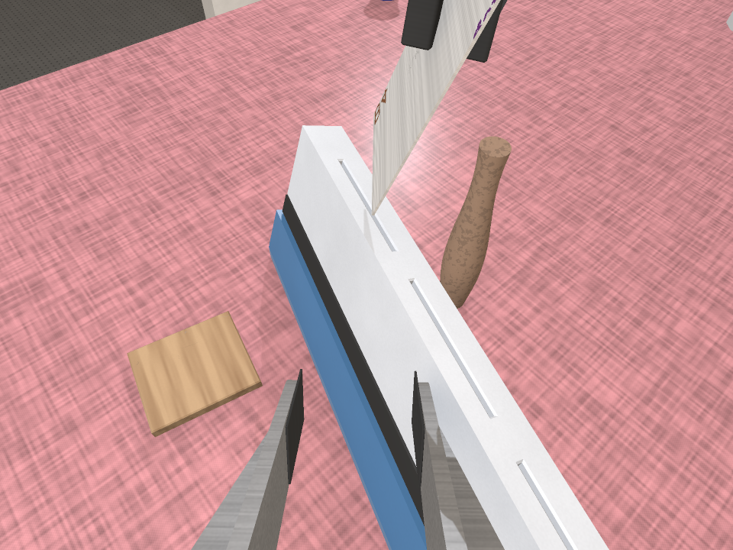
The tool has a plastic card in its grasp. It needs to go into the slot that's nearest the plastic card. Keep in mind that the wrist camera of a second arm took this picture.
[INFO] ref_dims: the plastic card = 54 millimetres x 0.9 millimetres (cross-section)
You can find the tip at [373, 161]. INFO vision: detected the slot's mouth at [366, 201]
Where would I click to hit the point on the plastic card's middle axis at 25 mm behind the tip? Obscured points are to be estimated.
[400, 109]
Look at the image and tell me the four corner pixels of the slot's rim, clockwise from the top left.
[339, 160], [343, 160], [395, 248], [392, 249]
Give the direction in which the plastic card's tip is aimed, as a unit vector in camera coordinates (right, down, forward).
[-0.36, 0.52, 0.78]
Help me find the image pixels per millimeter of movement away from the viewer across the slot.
1.5
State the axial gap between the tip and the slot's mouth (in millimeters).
19.6 mm
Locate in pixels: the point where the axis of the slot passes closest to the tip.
[380, 162]
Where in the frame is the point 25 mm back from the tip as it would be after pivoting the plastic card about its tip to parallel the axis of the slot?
[394, 101]
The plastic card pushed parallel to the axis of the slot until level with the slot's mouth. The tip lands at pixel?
[359, 200]
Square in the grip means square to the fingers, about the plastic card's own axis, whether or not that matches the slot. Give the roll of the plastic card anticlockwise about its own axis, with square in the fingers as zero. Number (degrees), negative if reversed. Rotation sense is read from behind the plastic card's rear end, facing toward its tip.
16
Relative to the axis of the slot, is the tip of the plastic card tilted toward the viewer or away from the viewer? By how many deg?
Away, 8 deg
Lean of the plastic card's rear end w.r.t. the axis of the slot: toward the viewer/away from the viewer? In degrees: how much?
Toward, 8 deg
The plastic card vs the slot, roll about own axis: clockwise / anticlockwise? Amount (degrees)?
Clockwise, 23 deg
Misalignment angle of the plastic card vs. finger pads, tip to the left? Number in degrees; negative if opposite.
17
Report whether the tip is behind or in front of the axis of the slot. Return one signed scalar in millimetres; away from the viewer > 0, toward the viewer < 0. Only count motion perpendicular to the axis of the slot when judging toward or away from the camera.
-1.1
